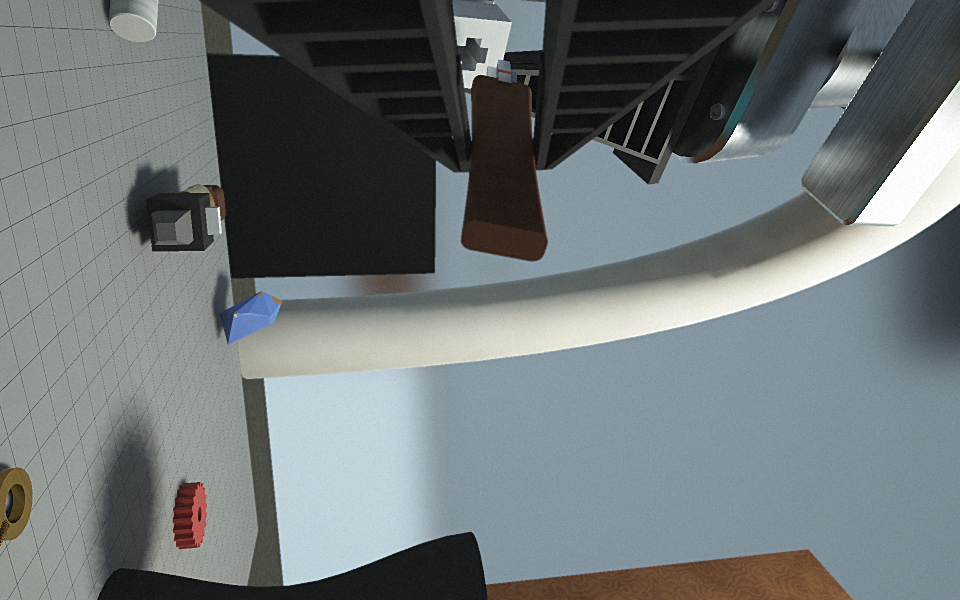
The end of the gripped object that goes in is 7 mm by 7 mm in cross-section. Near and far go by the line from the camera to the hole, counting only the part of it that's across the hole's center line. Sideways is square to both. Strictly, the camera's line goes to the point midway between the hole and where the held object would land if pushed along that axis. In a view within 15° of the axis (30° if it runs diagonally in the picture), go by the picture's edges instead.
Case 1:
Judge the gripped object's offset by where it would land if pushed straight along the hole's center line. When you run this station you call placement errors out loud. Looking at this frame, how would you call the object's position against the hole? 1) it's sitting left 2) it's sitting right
2
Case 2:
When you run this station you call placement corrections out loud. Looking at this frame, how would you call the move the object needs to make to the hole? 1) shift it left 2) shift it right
1
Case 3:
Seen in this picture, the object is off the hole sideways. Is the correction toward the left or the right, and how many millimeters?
Toward the left, 3.0 mm
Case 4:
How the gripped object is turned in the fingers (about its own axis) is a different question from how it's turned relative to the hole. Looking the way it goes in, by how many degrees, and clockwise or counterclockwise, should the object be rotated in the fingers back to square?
It should be rotated 14.8° counterclockwise back to square.
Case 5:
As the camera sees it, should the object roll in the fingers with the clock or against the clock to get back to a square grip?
against the clock
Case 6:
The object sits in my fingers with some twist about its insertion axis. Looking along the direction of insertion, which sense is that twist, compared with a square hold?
Clockwise
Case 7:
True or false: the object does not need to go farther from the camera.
True
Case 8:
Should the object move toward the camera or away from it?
toward
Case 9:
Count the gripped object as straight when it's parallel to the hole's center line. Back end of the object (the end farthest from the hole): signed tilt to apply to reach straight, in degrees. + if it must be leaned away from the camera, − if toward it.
15.1°
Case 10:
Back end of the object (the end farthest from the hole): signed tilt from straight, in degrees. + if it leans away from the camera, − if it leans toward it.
-15.1°
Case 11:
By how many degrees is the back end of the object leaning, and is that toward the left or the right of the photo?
12.1°, toward the left.
